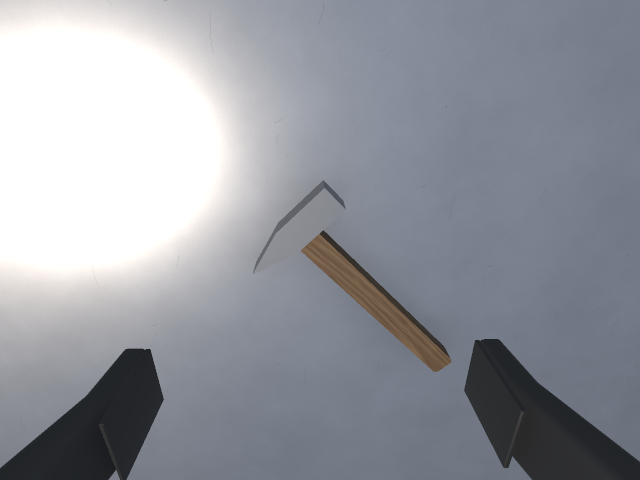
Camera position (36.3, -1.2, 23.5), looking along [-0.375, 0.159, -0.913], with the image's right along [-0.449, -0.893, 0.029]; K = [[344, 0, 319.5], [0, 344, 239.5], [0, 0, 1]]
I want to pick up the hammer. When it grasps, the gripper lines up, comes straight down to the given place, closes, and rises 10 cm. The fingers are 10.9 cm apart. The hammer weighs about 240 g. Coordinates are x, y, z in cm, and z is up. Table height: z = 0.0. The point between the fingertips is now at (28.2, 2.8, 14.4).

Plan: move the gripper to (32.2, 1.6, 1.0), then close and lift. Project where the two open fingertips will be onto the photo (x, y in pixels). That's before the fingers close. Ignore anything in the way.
(217, 170) and (383, 167)

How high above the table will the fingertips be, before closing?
1.0 cm

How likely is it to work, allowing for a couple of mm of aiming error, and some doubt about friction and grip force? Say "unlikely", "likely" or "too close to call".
unlikely

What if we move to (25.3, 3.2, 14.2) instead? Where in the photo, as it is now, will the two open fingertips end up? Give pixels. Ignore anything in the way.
(198, 423) and (479, 414)

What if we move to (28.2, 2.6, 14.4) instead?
(162, 372) and (474, 363)

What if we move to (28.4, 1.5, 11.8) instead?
(207, 311) and (472, 305)

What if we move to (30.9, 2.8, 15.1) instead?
(90, 333) and (454, 324)
